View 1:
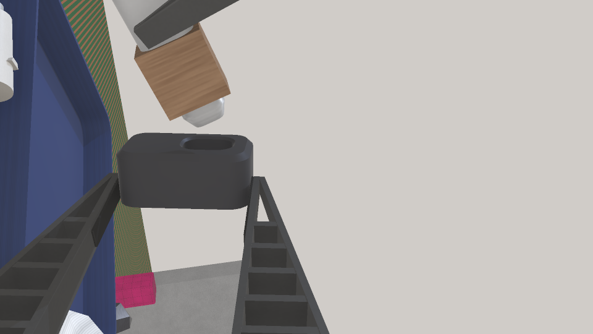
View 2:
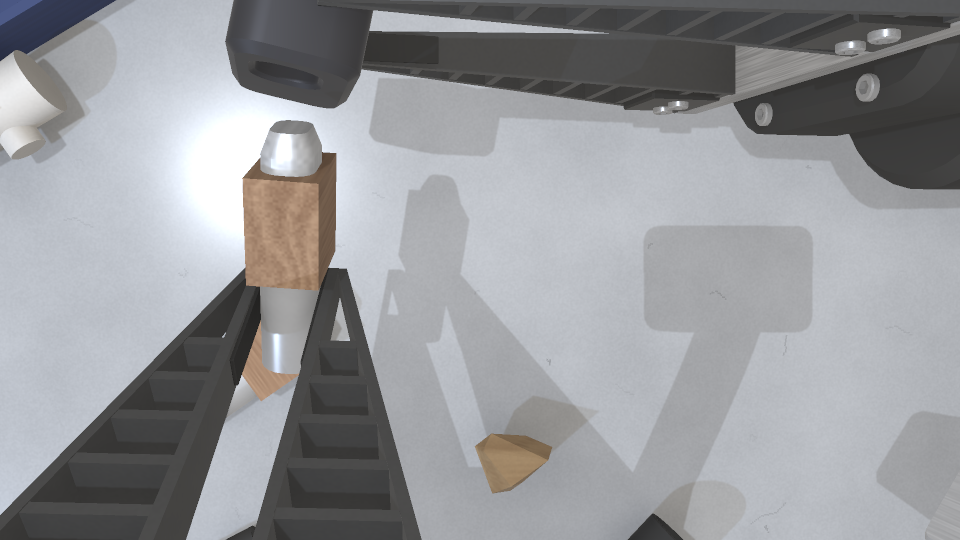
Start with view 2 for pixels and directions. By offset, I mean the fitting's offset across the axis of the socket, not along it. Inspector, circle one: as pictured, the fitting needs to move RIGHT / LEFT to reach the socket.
Left

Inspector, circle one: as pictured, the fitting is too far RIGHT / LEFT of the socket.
Right

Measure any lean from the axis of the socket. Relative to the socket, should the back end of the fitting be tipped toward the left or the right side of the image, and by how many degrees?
Toward the left side, 12 degrees

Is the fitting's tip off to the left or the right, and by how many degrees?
The left, 12°

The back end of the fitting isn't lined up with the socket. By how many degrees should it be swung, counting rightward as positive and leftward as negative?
-12°

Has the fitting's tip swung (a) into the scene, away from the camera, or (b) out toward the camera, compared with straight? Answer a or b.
b

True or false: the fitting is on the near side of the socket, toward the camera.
True

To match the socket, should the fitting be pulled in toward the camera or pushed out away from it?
Pushed out
